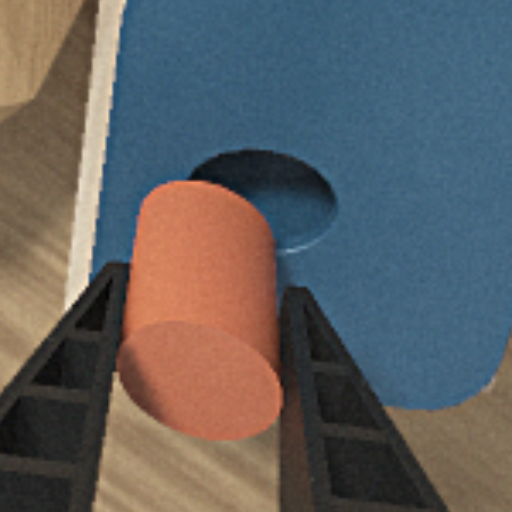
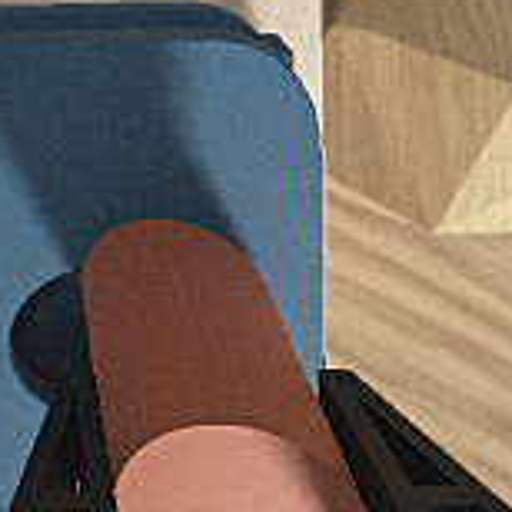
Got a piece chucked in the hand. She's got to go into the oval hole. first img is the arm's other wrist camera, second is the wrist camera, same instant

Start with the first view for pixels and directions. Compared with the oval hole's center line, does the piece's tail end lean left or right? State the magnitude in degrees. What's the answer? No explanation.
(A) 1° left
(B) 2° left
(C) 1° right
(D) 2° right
D
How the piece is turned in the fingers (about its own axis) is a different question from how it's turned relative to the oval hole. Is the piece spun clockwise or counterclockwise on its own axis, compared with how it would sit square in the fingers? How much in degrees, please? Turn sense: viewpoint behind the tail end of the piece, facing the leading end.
clockwise, 24°
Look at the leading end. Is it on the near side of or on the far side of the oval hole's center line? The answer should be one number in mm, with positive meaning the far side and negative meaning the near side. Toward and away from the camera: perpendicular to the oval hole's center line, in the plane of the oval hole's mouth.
5.5
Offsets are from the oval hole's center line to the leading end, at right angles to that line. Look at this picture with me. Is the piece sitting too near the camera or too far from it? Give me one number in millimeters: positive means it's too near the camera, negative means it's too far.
-5.5 mm
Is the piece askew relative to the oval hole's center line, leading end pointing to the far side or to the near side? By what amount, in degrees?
0°
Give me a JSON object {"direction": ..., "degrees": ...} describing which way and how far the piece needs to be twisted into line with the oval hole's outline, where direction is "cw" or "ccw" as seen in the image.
{"direction": "ccw", "degrees": 24}
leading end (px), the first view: [207, 233]
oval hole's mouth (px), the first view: [260, 202]
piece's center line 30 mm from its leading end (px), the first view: [201, 345]
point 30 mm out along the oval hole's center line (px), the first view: [255, 309]
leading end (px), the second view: [177, 296]
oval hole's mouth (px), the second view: [111, 341]
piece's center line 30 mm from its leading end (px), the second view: [227, 469]
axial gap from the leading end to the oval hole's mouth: 1.8 mm
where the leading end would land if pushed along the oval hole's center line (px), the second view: [174, 288]
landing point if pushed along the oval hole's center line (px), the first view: [208, 227]
